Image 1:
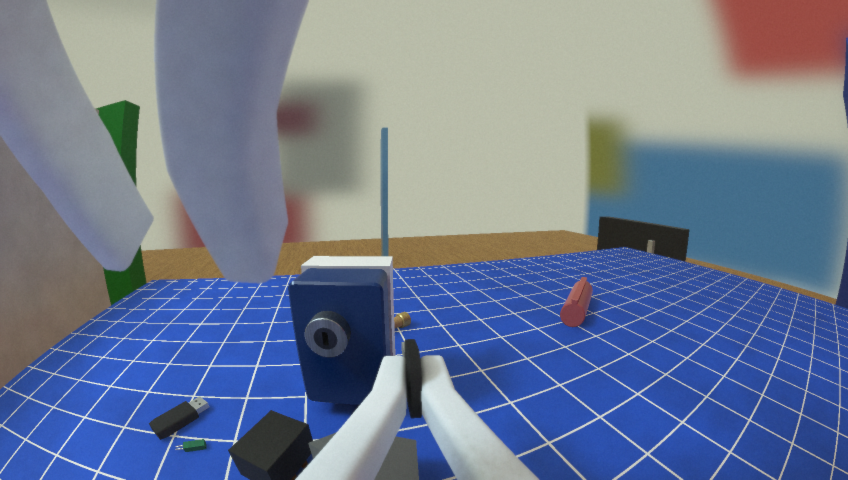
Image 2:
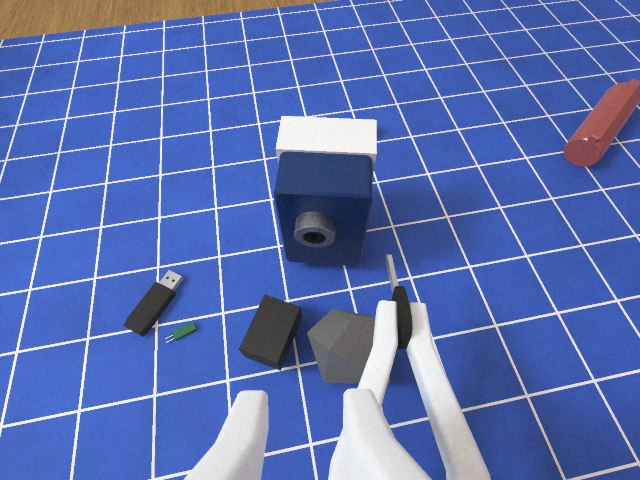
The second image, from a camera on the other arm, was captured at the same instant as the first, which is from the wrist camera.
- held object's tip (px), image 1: (404, 347)
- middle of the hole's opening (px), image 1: (325, 338)
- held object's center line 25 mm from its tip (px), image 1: (408, 364)
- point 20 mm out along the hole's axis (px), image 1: (315, 357)
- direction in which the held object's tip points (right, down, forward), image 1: [-0.14, 0.07, 0.99]
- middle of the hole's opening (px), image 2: (314, 237)
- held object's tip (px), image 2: (387, 255)
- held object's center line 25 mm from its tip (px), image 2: (395, 291)
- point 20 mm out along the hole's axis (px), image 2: (311, 268)
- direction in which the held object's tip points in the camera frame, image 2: [-0.03, -0.72, 0.69]
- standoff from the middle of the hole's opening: 9.6 mm
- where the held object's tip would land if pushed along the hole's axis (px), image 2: (387, 240)
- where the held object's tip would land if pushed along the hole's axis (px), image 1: (404, 338)
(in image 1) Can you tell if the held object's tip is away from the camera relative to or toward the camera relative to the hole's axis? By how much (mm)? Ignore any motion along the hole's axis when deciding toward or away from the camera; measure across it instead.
14.7 mm toward
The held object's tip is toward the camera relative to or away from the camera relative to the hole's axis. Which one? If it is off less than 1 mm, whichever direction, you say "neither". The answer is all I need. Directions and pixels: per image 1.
toward
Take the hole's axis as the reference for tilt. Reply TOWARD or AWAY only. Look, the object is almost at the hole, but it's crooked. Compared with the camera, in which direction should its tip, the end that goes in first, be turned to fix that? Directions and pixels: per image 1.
TOWARD
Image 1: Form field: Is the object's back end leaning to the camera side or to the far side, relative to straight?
The back end leans 14.7° to the camera side.
